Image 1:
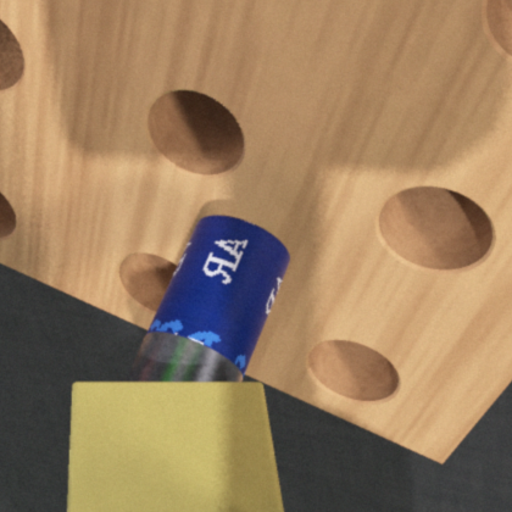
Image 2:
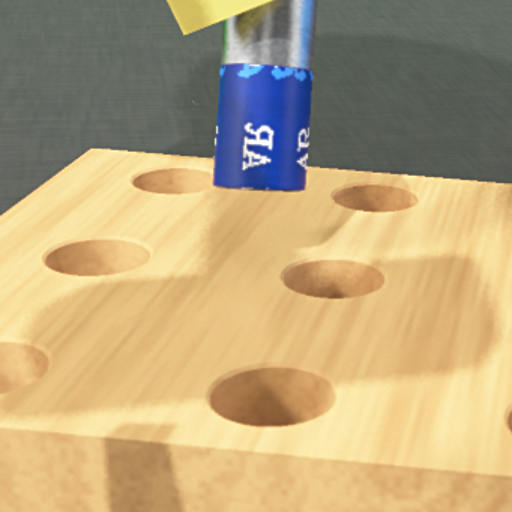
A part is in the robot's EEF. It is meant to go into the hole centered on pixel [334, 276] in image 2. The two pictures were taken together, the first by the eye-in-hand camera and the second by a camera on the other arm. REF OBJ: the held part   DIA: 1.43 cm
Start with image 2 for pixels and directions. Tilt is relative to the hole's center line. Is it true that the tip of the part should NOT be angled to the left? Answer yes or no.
yes
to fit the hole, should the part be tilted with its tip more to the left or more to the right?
right
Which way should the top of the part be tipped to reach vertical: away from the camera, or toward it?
toward
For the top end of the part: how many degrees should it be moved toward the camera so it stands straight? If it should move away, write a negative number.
+18°
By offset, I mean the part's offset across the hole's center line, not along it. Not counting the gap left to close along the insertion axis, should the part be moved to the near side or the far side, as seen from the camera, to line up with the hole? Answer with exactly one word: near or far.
near
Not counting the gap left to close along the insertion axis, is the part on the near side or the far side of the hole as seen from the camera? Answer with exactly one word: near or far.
far
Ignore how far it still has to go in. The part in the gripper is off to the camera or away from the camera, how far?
Away from the camera, 8 mm.
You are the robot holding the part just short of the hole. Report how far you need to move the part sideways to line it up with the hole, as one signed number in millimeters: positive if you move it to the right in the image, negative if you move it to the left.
+12 mm
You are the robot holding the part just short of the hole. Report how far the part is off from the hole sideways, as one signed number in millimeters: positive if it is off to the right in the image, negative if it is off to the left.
-12 mm
